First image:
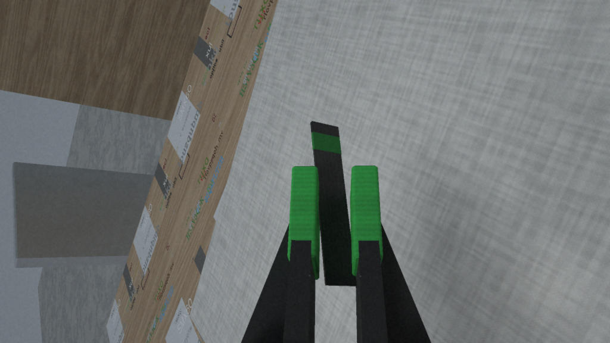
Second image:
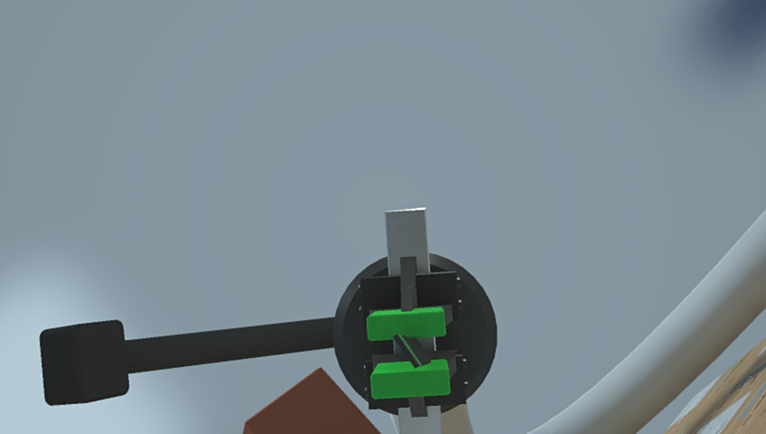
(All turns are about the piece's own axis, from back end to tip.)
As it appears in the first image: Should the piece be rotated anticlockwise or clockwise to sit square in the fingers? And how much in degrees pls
Anticlockwise, 32°
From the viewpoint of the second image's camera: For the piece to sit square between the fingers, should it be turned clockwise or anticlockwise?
Clockwise
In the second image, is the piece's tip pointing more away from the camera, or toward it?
Toward
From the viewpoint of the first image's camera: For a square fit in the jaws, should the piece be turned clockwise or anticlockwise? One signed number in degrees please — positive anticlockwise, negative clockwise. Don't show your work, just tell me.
32
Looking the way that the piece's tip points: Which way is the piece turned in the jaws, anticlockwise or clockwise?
Clockwise
